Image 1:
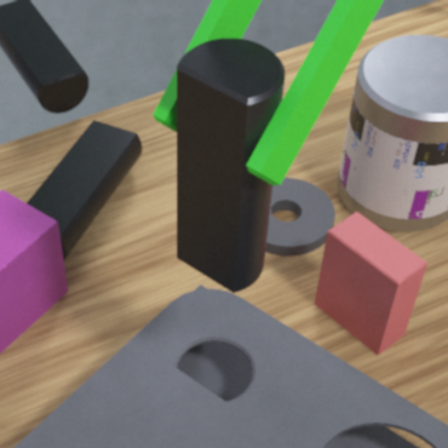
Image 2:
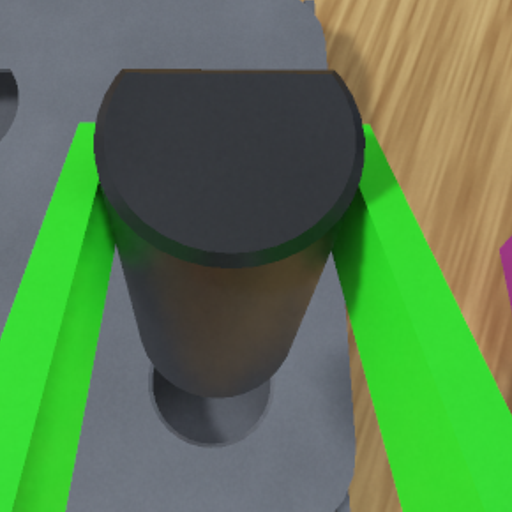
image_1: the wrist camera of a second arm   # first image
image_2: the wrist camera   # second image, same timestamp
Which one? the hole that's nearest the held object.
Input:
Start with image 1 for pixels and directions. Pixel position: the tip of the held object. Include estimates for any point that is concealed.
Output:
(220, 263)

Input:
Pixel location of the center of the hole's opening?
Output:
(214, 369)

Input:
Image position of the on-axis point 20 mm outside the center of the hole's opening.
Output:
(216, 335)

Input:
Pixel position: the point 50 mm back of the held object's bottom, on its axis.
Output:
(226, 139)

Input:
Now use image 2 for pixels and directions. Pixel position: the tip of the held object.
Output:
(216, 316)

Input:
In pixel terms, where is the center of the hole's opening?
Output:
(211, 379)

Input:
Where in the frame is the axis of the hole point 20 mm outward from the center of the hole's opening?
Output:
(212, 361)

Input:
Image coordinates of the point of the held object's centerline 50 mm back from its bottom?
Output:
(223, 214)

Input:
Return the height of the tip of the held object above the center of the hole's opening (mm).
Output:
57.5 mm

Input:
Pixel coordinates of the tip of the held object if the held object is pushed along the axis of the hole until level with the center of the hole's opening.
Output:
(212, 379)

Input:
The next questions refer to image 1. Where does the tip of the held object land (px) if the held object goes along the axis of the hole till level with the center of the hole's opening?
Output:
(214, 369)

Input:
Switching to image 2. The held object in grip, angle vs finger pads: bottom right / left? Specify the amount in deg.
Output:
0 degrees
